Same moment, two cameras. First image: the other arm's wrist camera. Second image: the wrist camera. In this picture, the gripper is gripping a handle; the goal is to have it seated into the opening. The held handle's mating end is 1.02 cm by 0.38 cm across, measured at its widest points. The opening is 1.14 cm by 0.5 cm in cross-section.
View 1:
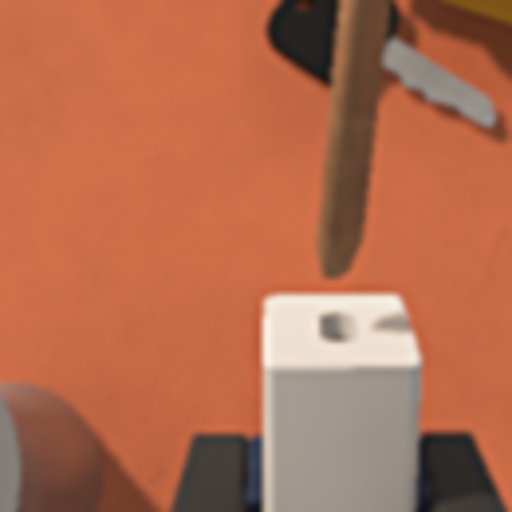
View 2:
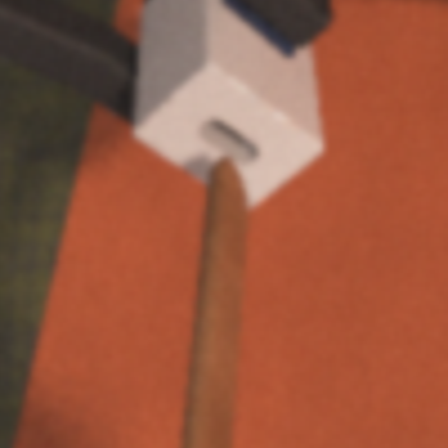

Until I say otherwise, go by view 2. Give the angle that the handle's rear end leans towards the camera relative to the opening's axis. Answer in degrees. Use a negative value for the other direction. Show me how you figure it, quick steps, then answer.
If it were straight, the handle would be seen about 41° from end-on
It's seen about 44° from end-on
Its rear end leans 44 - 41 = 3° further from the camera, so its leading end points nearer to the camera
Answer: -3
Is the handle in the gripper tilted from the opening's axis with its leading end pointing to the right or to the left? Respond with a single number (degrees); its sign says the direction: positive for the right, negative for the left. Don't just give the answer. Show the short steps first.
Leading end at (230, 170)
50 mm back along its center line: (207, 442)
If it were straight, that would be at (234, 429)
The difference has a component of 27.9 px to the left
At about 7.84 px/mm, that's 27.9 / 7.84 = 3.6 mm
Its rear end leans asin(3.6 / 50) = 4° that way, so its leading end points to the right
Answer: 4
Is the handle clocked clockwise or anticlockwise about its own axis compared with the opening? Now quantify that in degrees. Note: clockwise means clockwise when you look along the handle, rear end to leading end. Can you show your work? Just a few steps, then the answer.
Across its leading end, its midline runs from (223, 171) to (237, 168)
Matched to the opening, that would run from (225, 173) to (235, 166)
So it's rolled about 24° clockwise
Answer: 24° clockwise
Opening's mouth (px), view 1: (338, 326)
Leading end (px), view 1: (336, 272)
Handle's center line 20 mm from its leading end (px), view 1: (353, 115)
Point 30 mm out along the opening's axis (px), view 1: (341, 92)
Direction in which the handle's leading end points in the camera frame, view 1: [-0.10, 0.97, 0.24]
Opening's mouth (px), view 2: (229, 142)
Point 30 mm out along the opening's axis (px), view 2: (232, 277)
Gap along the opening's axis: 7.3 mm
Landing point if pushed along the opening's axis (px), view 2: (229, 140)
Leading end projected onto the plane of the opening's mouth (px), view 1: (335, 327)
